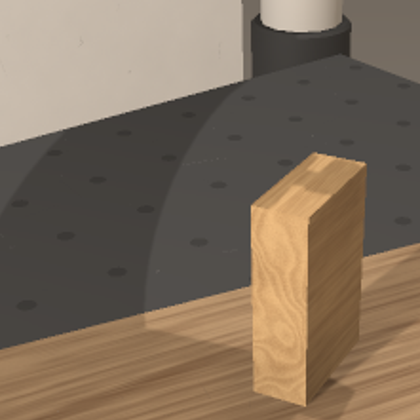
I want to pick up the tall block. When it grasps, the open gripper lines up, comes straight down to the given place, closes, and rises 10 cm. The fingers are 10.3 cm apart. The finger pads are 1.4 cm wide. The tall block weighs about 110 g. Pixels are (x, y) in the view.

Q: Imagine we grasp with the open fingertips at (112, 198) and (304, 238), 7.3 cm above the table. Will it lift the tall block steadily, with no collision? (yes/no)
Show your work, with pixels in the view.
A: Way in: a finger hits the tall block at (302, 193).
Answer: no
